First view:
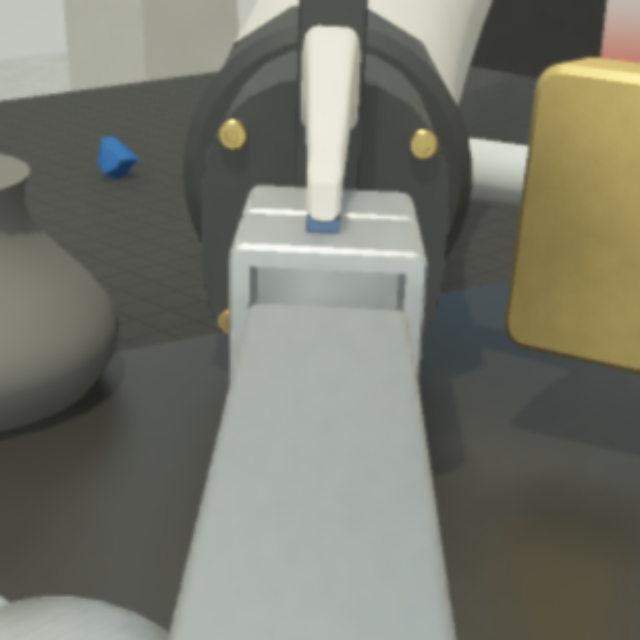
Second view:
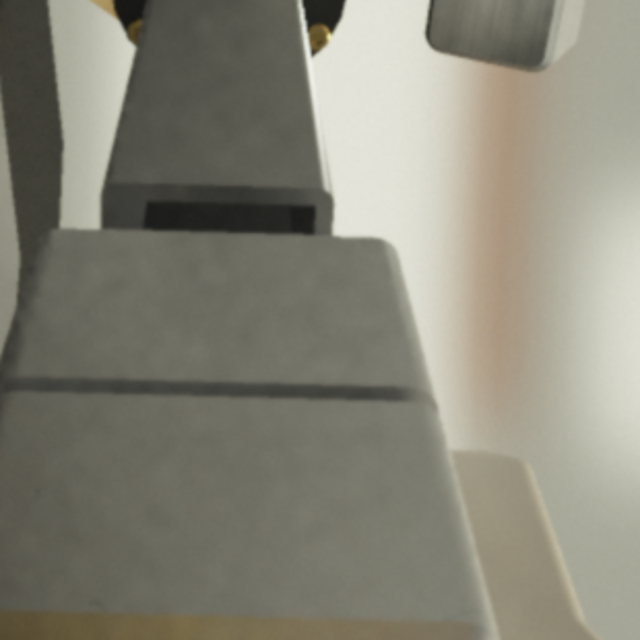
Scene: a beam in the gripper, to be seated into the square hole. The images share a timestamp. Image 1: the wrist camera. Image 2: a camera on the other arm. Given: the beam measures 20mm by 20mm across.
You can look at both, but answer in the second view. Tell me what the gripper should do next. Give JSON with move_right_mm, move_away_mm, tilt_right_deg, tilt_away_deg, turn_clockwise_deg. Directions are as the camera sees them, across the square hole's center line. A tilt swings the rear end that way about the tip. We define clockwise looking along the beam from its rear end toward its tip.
{"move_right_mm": 0.1, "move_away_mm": 0.3, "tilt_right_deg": 0, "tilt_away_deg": 0, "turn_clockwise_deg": 0}

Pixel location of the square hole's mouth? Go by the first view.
[324, 346]

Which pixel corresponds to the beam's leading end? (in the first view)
[325, 384]

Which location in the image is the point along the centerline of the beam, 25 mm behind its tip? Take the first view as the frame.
[321, 459]

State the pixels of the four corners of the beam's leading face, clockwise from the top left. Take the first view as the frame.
[247, 303], [409, 311], [398, 460], [245, 454]

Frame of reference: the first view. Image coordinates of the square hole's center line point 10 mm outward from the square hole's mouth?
[323, 369]

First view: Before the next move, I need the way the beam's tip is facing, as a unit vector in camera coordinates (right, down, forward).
[-0.01, -0.46, 0.89]

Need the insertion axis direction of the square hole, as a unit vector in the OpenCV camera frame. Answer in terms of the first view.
[-0.01, -0.46, 0.89]

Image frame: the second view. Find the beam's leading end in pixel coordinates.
[215, 290]

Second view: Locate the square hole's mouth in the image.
[213, 386]

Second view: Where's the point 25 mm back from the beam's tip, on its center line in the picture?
[218, 181]

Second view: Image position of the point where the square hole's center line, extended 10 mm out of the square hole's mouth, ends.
[215, 324]

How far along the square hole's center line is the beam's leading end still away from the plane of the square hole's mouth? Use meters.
0.016 m

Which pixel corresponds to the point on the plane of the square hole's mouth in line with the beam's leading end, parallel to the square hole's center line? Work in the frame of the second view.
[212, 383]

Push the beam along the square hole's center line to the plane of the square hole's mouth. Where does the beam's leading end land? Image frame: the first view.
[326, 347]
